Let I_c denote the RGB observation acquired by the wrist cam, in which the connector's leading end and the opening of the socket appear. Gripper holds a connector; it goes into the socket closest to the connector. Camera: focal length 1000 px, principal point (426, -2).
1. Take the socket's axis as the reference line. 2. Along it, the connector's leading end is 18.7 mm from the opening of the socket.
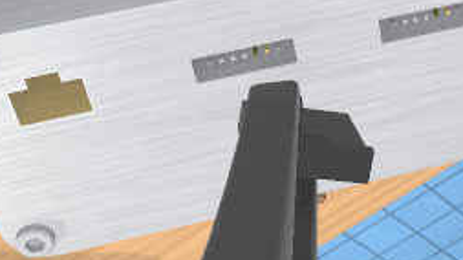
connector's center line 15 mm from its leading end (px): (303, 148)
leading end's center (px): (293, 119)
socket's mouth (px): (245, 60)
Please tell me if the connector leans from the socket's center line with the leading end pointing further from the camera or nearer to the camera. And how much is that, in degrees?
21° further
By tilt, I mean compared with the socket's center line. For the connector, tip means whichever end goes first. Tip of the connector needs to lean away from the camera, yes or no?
No
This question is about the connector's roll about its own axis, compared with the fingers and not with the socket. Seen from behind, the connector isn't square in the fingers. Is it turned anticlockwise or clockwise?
clockwise
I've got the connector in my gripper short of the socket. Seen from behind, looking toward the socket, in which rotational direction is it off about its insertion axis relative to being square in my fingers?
Clockwise
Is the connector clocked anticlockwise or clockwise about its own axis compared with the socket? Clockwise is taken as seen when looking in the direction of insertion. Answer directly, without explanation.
clockwise
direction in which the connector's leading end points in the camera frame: [-0.23, -0.16, 0.96]
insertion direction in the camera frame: [-0.23, -0.51, 0.83]
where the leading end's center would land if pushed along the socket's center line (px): (280, 54)
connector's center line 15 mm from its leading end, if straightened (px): (305, 182)
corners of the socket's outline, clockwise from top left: (190, 59), (292, 38), (297, 62), (197, 83)
